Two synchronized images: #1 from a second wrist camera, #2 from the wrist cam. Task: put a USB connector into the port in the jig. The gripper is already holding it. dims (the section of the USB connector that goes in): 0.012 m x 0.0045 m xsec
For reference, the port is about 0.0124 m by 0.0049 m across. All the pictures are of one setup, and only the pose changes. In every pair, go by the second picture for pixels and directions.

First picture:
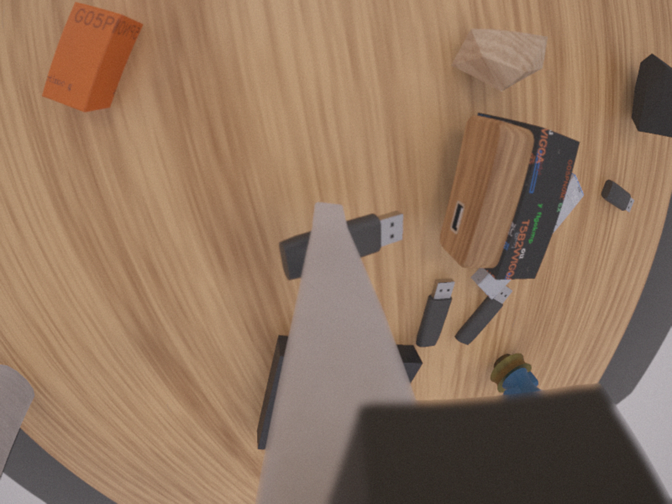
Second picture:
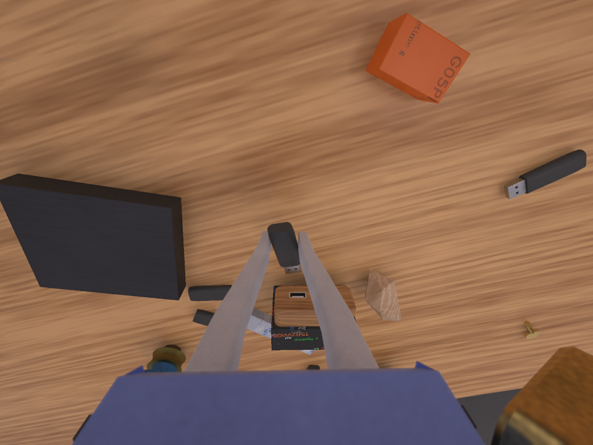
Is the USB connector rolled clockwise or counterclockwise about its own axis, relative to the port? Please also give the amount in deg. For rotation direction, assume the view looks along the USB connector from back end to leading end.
0.0°
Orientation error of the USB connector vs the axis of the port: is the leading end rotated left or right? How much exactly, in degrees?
10.5° right
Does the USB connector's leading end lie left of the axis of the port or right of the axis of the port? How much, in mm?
4.3 mm left
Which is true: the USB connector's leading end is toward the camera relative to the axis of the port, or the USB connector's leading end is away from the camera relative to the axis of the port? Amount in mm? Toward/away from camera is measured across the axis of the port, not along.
3.0 mm toward

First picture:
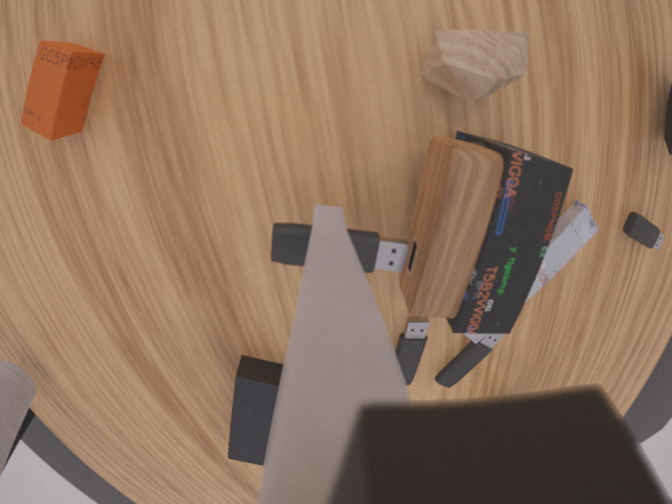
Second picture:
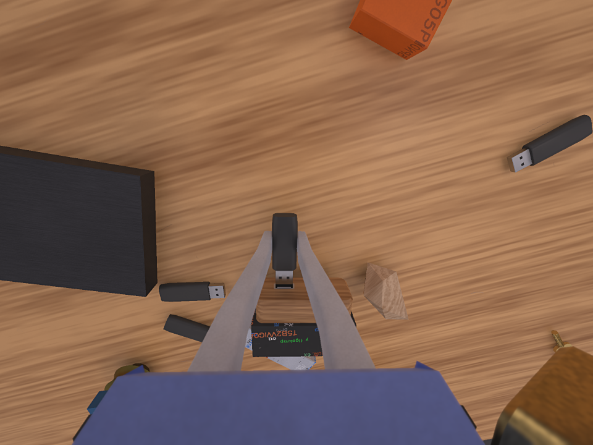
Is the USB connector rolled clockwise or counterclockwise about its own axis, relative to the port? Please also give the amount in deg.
0.0°
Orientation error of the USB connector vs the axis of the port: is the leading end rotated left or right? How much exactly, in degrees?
0.0°
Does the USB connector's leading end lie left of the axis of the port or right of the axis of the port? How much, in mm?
0.0 mm
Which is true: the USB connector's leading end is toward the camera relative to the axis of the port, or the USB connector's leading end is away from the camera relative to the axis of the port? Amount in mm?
0.0 mm

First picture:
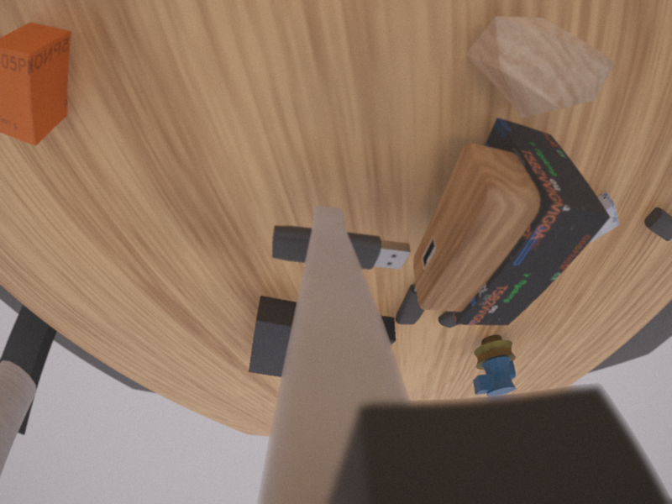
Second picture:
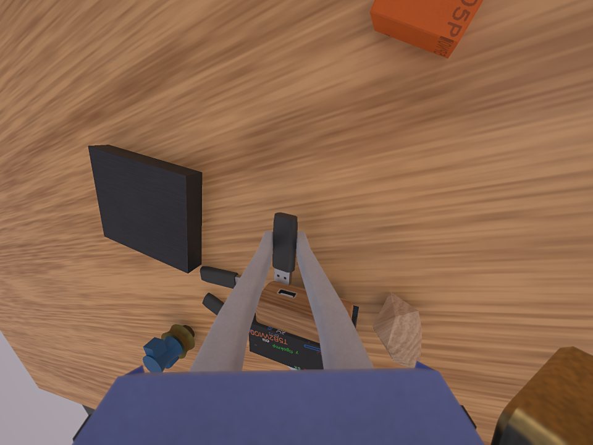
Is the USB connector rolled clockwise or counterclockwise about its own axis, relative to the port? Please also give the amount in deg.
4.0° clockwise
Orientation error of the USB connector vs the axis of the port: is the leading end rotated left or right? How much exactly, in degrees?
1.8° left
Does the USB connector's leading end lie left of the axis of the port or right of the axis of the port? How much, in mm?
3.2 mm left
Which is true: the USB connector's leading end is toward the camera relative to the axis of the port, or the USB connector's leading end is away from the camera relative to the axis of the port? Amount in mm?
1.5 mm away

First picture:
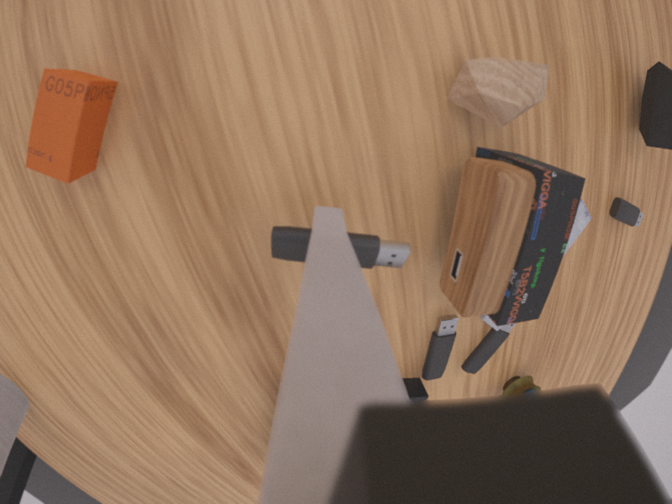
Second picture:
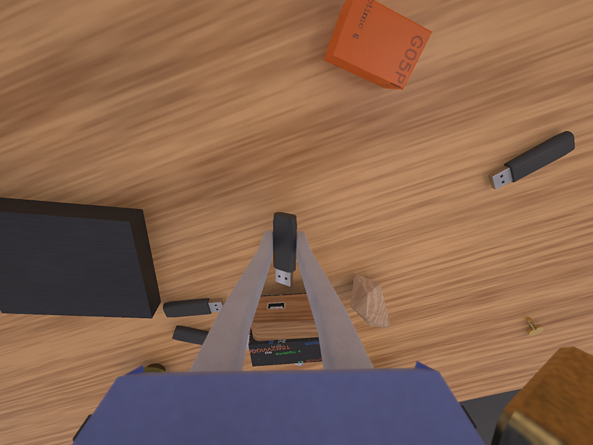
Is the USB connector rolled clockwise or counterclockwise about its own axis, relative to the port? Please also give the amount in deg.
31.4° clockwise
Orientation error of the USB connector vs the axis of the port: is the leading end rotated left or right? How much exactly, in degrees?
3.8° left
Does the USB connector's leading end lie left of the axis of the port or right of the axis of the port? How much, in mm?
7.2 mm right
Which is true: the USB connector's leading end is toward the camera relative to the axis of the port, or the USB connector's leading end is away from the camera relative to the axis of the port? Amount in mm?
4.8 mm toward

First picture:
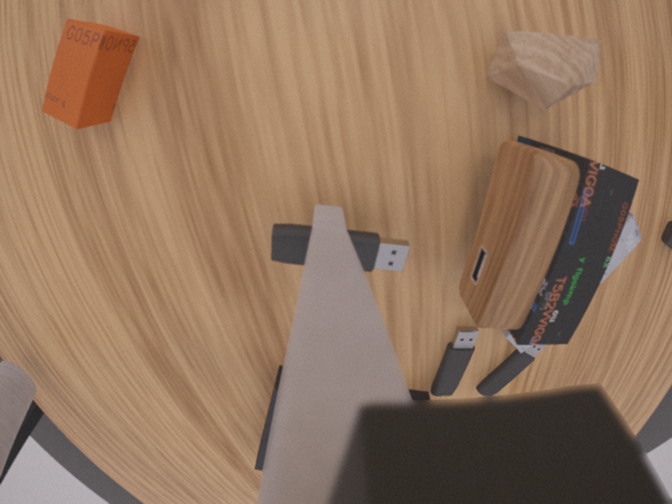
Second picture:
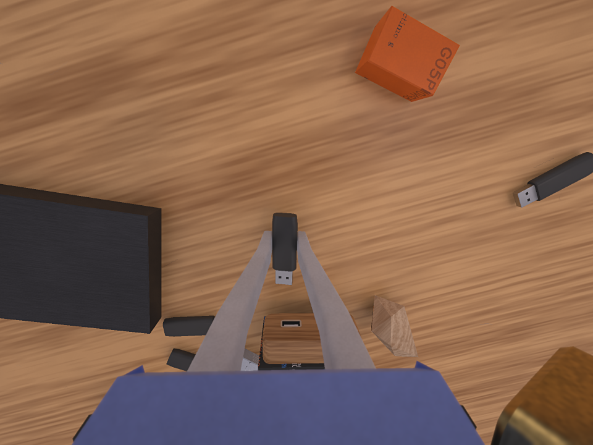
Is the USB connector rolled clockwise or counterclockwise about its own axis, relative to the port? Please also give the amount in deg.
9.7° clockwise
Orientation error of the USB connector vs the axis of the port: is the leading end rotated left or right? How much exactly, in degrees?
0.1° left
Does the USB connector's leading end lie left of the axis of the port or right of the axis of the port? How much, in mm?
5.3 mm left
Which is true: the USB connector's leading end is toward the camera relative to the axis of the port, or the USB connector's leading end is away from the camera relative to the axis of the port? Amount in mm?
11.1 mm away
